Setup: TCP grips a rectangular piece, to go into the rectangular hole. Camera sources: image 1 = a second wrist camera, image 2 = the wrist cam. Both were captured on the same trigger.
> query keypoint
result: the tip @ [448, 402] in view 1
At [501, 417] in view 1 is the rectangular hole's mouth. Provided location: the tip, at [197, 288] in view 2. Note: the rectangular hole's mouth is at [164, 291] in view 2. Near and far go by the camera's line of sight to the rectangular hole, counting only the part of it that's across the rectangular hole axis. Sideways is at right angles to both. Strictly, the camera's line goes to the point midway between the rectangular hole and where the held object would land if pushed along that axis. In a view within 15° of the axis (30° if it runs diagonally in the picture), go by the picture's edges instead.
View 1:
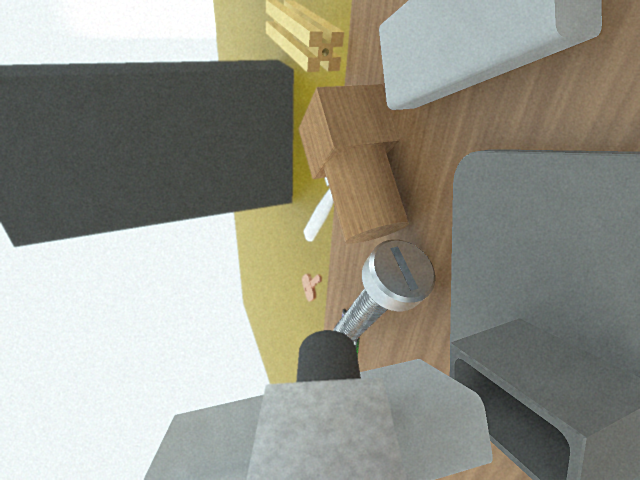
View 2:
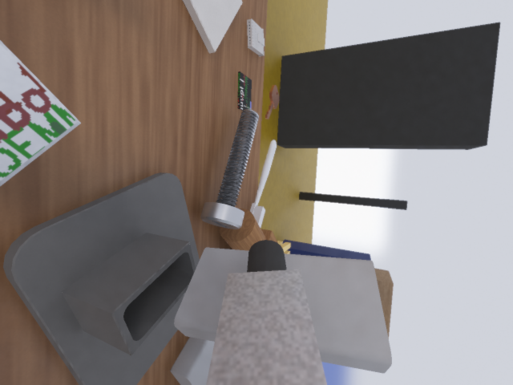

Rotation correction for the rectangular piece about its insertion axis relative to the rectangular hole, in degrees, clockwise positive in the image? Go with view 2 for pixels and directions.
+18

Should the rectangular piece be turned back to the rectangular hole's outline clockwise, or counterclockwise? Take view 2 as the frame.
clockwise

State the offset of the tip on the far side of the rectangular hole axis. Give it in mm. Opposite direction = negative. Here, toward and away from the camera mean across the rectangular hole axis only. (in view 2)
6.5

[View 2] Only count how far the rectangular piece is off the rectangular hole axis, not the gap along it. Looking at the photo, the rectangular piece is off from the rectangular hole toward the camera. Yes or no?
No

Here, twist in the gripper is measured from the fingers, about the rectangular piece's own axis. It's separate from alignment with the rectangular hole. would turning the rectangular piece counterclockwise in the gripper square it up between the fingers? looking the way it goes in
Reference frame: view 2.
no

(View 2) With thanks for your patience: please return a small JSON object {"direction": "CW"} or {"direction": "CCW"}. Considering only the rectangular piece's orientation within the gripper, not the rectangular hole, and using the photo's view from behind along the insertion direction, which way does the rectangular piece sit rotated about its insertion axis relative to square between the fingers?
{"direction": "CCW"}

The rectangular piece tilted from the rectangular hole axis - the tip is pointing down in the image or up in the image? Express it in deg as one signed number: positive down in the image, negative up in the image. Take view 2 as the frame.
8

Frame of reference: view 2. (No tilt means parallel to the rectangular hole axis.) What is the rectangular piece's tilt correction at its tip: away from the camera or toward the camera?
The tip needs 5° away from the camera.

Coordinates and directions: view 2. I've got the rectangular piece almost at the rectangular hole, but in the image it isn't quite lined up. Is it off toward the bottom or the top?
top

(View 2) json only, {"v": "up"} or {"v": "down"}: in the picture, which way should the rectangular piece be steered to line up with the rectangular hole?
{"v": "down"}

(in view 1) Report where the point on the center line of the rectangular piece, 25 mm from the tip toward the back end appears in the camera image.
[357, 426]

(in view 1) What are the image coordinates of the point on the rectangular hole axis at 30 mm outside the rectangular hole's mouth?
[401, 463]

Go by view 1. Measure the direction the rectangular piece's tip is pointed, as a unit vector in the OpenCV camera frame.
[0.97, -0.15, 0.19]

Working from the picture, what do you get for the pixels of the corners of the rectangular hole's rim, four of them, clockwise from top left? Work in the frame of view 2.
[120, 312], [187, 248], [194, 276], [135, 345]

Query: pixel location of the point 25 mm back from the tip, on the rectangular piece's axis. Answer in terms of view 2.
[254, 295]

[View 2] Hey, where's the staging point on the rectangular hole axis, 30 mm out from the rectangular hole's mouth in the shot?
[227, 312]

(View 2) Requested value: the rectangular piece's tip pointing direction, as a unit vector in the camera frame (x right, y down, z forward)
[-0.97, 0.00, 0.24]

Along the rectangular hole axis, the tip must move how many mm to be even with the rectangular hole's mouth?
10.2 mm

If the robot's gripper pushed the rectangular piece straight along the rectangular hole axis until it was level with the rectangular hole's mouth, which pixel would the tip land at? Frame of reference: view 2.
[179, 282]

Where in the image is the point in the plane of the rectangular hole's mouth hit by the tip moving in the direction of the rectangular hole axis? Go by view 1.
[479, 390]

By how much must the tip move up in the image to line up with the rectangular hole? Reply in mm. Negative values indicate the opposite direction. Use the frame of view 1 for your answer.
-7.6

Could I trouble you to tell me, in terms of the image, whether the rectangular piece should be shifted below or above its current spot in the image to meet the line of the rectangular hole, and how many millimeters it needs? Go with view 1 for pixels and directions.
Below, 7.6 mm
